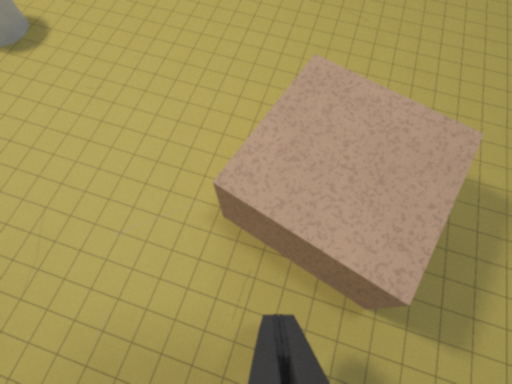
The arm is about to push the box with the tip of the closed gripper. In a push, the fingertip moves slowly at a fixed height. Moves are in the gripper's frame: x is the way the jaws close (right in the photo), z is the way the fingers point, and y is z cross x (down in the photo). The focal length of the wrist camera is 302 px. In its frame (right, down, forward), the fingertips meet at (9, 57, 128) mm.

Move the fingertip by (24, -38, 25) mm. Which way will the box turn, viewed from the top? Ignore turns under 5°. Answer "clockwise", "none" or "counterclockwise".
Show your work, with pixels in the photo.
The push goes from (277, 327) to (324, 224).
In the photo, it goes mostly up.
The center of mass is at (340, 179). Projected to the push's height, it's at (347, 166).
The push's line passes through the center of mass.
Pushing up, through the center of mass, slides it with almost no turn.
Answer: none

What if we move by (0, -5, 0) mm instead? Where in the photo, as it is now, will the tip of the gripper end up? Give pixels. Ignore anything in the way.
(278, 317)

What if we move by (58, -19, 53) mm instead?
(370, 240)

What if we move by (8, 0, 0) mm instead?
(296, 327)
